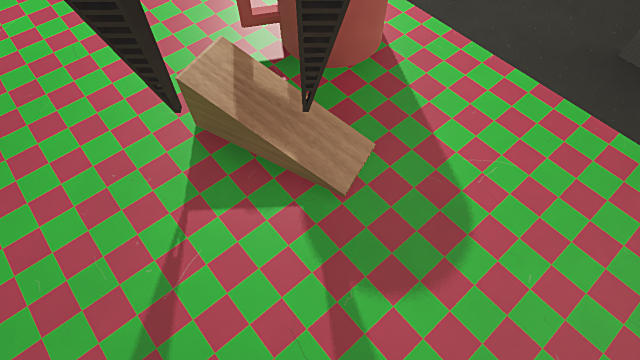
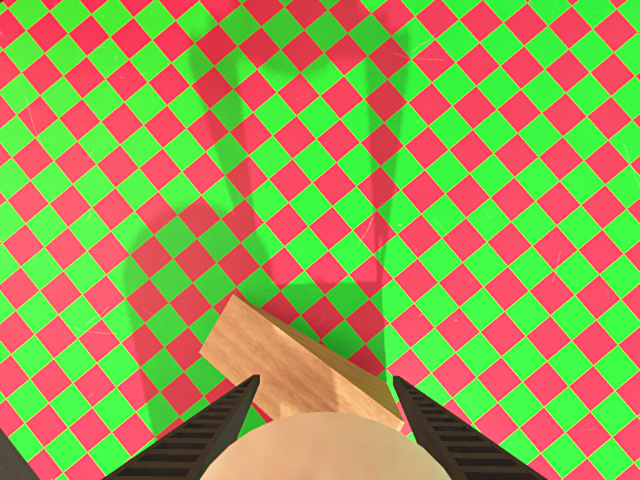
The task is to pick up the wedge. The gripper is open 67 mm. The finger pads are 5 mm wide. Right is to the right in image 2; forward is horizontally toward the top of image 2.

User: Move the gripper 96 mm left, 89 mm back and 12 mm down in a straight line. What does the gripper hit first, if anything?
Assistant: The wedge
